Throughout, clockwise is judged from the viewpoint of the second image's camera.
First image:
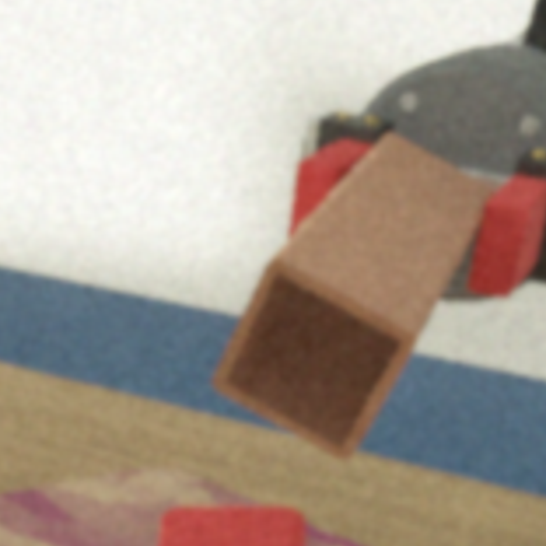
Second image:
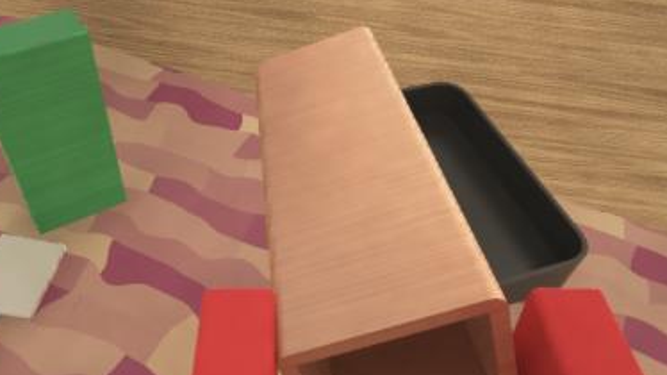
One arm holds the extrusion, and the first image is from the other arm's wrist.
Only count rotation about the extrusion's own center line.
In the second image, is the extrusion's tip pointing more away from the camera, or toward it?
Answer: away
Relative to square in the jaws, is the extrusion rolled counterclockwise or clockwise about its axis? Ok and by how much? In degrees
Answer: 18 degrees counterclockwise
